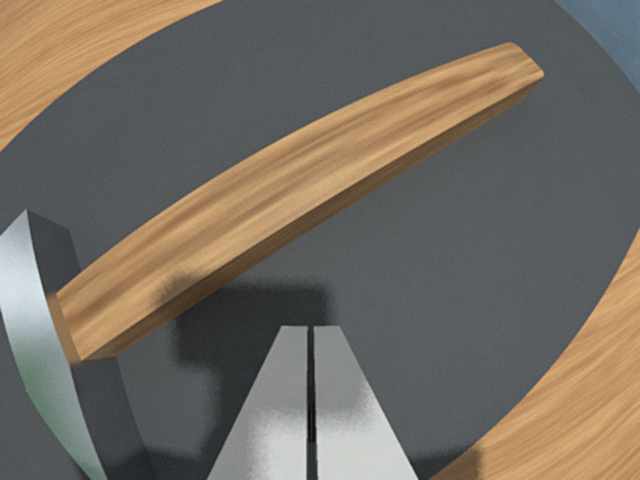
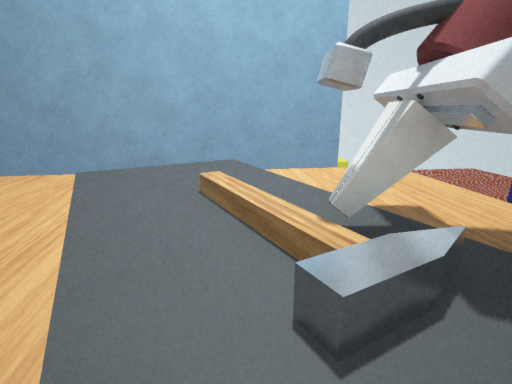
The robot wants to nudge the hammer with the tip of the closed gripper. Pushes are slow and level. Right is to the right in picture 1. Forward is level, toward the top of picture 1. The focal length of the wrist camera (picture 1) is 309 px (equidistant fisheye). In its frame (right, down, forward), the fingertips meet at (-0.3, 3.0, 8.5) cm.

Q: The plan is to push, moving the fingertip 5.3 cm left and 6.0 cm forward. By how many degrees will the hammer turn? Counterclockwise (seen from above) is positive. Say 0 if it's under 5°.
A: 37

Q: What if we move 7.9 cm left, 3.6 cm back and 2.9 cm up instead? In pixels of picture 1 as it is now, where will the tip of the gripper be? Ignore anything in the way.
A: (34, 444)
